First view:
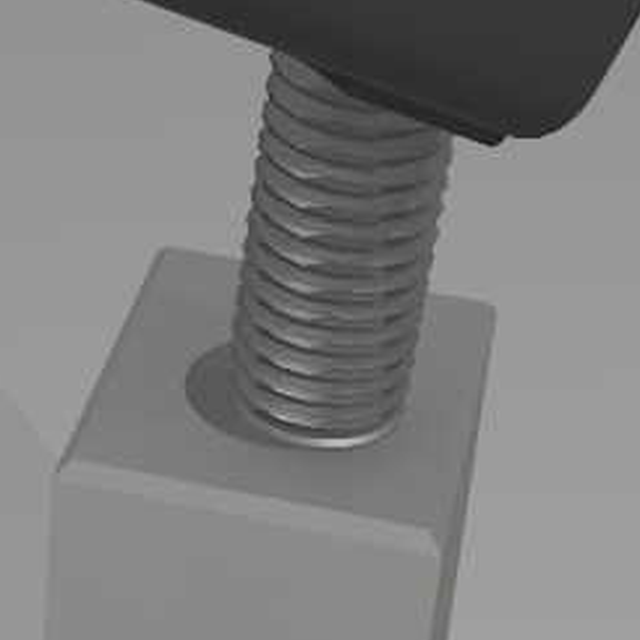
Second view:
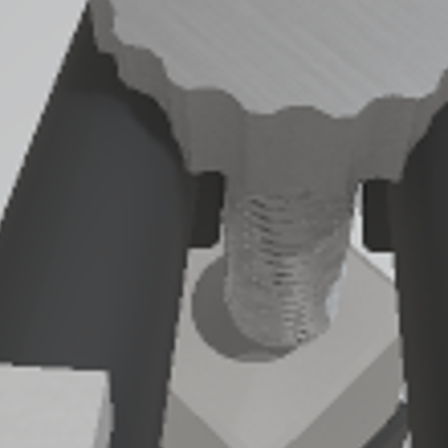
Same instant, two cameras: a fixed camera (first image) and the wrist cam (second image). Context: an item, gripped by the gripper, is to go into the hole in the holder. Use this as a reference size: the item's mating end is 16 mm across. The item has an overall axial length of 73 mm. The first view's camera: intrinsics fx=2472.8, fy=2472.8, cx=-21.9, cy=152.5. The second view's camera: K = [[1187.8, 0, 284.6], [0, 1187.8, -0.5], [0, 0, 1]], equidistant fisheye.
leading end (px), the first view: (313, 402)
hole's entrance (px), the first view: (282, 391)
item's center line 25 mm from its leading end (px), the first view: (354, 151)
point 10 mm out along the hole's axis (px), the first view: (292, 295)
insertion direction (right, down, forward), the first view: [-0.02, 0.87, 0.49]
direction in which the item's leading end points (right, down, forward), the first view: [-0.07, 0.87, 0.49]
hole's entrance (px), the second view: (254, 304)
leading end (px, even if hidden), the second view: (282, 297)
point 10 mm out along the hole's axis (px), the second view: (253, 274)
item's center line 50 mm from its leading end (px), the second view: (296, 86)
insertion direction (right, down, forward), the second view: [-0.01, 0.61, 0.80]
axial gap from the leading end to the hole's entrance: 1.1 mm
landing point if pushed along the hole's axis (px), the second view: (282, 300)
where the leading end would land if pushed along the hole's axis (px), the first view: (312, 412)

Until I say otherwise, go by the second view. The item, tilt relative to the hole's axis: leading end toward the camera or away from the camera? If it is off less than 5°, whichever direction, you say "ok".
ok

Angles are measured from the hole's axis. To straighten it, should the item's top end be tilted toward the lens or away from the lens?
Toward the lens, 2 degrees.

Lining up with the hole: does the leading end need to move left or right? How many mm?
left, 3.9 mm

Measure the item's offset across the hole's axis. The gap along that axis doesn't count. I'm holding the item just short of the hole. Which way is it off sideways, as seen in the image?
Right.

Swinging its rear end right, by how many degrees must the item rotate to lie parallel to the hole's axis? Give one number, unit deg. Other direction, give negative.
-1
